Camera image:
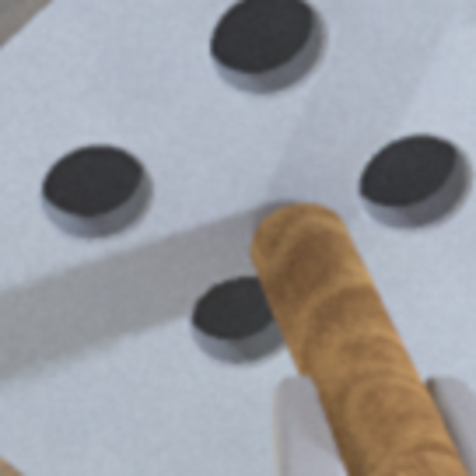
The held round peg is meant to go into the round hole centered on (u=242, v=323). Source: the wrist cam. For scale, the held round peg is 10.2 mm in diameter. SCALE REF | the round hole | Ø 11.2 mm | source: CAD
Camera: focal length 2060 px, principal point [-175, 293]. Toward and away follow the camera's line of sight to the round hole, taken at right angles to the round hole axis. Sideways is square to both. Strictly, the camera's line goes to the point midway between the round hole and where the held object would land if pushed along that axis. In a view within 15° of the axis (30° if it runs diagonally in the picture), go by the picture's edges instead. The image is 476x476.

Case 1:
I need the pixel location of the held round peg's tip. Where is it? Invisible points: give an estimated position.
[296, 239]
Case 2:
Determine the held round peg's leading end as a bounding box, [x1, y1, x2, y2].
[257, 206, 335, 272]
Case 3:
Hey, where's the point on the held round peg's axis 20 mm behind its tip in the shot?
[346, 350]
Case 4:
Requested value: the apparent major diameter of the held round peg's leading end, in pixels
80
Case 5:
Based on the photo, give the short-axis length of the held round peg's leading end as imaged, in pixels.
63
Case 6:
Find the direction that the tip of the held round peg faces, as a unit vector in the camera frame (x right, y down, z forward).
[-0.05, -0.56, 0.83]
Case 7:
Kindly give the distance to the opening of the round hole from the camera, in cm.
22.7 cm
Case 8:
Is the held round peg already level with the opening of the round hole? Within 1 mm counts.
yes
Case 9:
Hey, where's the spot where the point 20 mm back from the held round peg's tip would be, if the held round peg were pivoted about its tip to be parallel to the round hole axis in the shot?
[336, 345]
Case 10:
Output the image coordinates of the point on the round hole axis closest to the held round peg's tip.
[243, 325]
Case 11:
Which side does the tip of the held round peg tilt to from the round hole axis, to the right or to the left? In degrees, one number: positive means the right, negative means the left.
-2
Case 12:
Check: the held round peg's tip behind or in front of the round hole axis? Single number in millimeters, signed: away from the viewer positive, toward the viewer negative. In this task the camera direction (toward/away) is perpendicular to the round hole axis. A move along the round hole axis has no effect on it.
-8.3
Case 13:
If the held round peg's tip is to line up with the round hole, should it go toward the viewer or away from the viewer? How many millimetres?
8.3 mm away
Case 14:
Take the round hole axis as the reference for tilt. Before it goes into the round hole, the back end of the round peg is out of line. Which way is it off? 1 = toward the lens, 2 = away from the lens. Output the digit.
2
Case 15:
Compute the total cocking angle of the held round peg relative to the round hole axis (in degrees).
3
